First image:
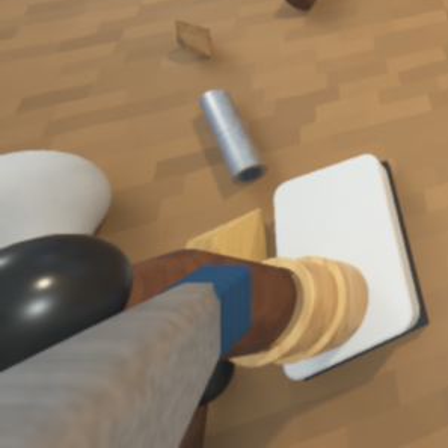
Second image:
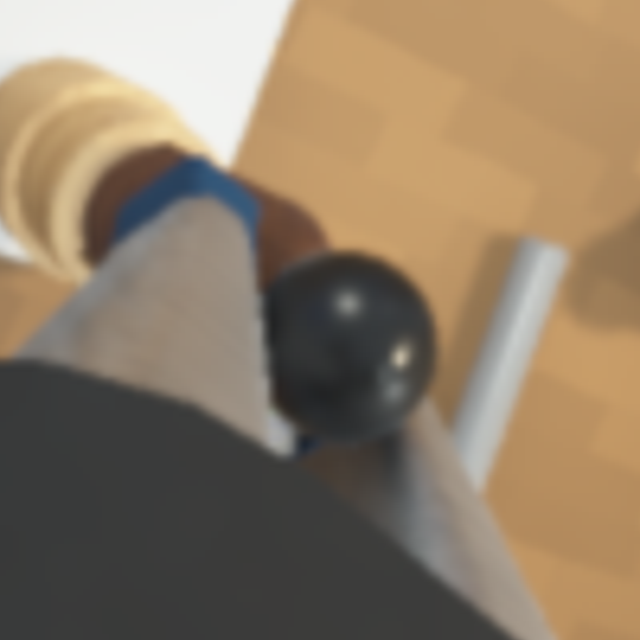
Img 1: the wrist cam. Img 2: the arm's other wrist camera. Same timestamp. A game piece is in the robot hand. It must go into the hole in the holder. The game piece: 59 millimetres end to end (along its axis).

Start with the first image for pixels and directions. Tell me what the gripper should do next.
It's lined up and straight, so guide it straight in.

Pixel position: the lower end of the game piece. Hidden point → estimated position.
(259, 308)

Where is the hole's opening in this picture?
(266, 308)

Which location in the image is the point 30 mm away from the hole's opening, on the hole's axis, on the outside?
(177, 313)

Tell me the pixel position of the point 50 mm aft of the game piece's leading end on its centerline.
(44, 305)

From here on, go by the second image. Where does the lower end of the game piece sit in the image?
(154, 221)

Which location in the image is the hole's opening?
(145, 215)

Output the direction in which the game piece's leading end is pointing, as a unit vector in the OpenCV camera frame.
[-0.39, -0.11, 0.91]

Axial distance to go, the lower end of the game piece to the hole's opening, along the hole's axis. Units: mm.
3.3 mm

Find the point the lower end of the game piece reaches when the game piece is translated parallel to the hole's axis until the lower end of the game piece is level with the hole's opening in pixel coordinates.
(146, 214)

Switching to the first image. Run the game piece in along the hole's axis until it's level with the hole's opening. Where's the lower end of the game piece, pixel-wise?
(266, 307)

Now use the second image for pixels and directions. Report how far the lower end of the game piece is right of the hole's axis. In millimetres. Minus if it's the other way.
0.1

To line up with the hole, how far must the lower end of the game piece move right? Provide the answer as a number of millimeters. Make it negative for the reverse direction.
-0.1
